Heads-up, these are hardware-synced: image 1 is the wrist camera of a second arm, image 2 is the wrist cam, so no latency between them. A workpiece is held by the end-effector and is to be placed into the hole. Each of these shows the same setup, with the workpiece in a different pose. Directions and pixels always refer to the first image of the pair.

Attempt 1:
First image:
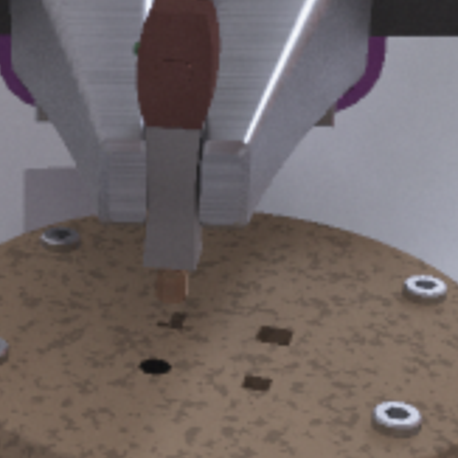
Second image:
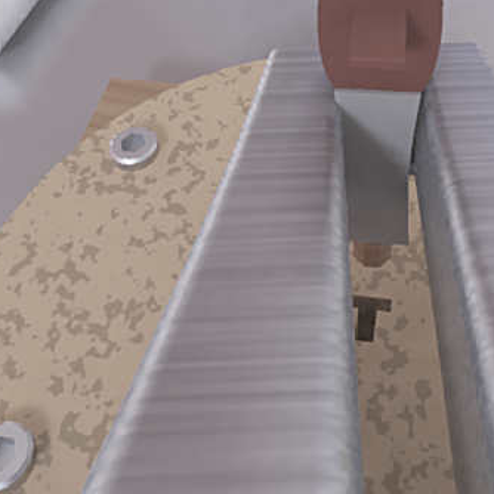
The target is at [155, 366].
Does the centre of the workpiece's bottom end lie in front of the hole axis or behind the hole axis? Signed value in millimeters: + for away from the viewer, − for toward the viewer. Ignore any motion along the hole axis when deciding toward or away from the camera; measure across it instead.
10.1
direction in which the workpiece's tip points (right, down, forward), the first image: [0.08, 0.88, 0.48]

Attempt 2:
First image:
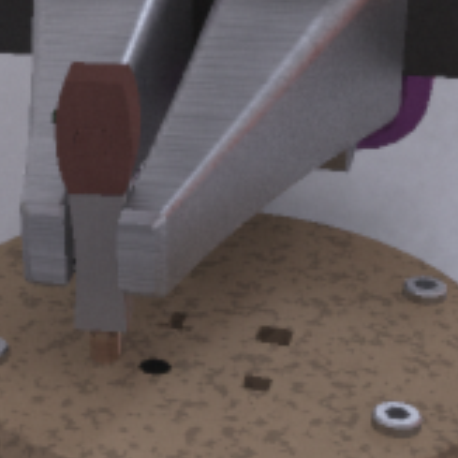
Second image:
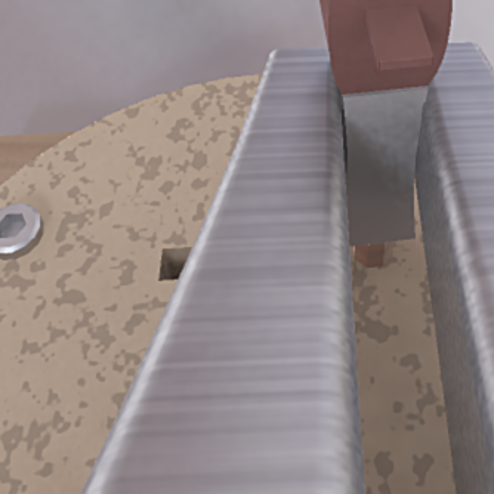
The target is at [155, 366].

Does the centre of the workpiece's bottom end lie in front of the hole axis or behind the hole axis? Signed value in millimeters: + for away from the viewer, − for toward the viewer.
1.8
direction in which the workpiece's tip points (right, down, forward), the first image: [0.12, 0.85, 0.51]

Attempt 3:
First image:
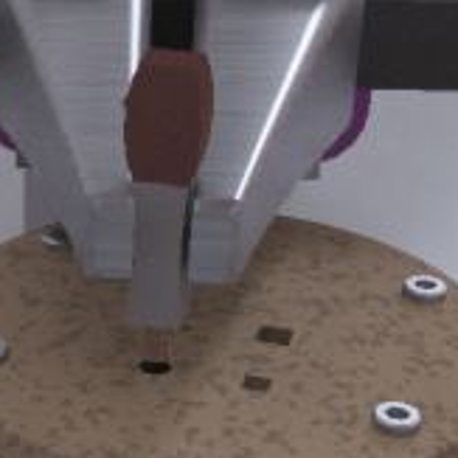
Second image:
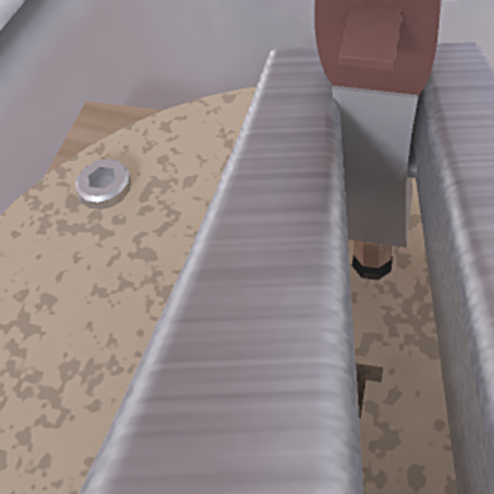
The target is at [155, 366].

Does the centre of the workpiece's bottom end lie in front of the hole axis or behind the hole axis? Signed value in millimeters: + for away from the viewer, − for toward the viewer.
0.0
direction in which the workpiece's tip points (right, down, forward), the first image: [0.05, 0.88, 0.47]
